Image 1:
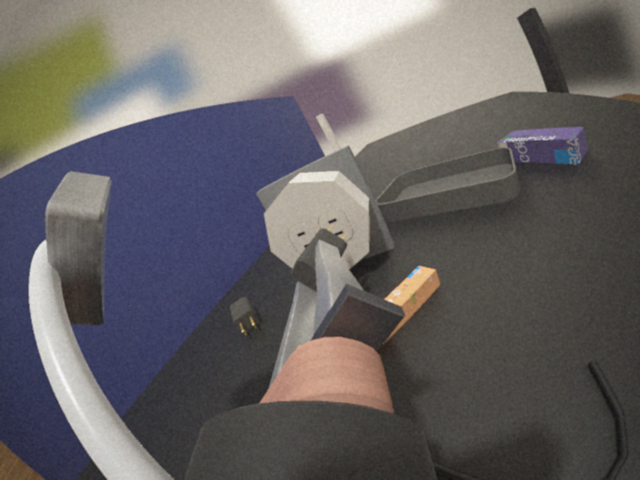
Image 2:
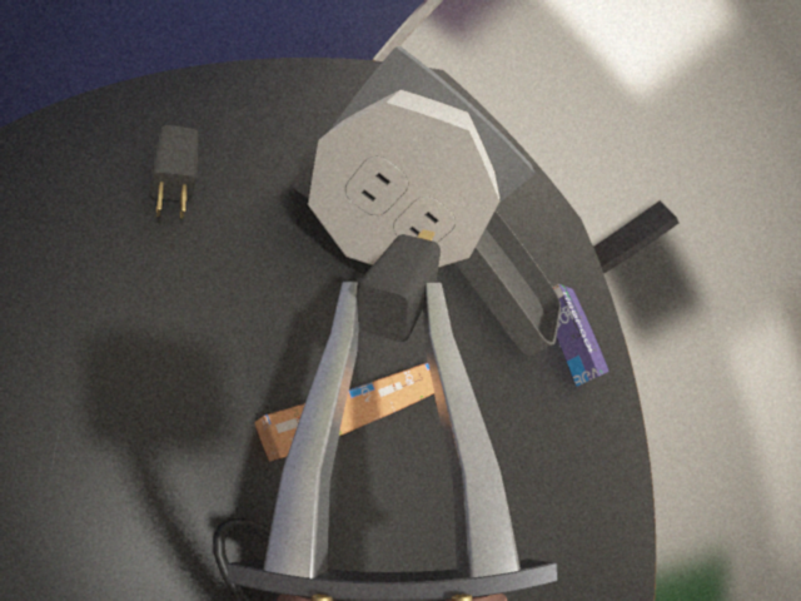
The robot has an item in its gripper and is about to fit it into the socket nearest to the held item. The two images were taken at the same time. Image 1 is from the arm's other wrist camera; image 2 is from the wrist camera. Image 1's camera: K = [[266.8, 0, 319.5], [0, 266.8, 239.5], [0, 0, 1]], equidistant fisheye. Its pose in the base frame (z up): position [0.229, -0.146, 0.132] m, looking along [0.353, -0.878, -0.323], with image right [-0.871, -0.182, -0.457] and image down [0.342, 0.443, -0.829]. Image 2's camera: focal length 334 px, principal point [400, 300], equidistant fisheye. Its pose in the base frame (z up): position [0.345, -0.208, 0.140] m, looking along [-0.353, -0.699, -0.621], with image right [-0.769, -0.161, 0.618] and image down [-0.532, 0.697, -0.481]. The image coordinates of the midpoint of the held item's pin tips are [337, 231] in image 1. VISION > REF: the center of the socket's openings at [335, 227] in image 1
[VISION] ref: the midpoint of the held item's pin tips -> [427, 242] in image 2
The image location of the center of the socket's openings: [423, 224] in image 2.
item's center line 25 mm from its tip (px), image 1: [327, 247]
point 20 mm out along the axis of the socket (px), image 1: [332, 237]
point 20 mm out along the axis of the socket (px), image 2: [419, 246]
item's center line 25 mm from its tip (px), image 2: [412, 267]
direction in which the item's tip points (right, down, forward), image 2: [0.34, -0.56, 0.75]
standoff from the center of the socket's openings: 13.3 mm
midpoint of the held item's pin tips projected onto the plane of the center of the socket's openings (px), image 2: [430, 228]
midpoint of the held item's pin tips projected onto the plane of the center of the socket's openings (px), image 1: [339, 225]
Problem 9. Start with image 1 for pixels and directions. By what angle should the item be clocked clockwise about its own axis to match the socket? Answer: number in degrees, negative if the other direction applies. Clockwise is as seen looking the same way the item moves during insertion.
+37
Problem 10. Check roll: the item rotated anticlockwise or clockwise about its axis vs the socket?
anticlockwise
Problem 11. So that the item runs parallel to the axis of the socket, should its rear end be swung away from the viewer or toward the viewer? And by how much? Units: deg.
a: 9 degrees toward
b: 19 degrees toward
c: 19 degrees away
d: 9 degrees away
a
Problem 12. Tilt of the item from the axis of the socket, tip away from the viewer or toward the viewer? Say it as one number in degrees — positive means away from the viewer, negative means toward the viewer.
-9
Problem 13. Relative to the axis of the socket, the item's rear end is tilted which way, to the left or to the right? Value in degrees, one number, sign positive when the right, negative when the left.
-9
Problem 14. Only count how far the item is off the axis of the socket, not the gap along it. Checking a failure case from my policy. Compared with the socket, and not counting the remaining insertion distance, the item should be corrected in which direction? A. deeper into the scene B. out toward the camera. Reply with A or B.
A
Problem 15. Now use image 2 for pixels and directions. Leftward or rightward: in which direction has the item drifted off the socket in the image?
Rightward
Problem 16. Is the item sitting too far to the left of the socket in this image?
No
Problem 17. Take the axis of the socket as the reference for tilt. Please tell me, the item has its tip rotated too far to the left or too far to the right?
Too far to the right.
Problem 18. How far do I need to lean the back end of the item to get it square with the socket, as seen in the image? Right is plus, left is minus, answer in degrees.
11°
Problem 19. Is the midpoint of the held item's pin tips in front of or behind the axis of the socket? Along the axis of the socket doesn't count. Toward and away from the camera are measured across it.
behind
